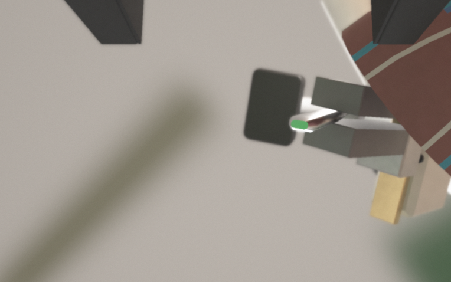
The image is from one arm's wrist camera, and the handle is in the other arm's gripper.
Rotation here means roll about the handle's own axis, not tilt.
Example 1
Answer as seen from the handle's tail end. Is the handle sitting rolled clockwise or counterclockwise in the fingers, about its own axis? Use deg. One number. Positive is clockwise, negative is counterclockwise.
4.9
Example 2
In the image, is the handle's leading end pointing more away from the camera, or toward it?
Toward
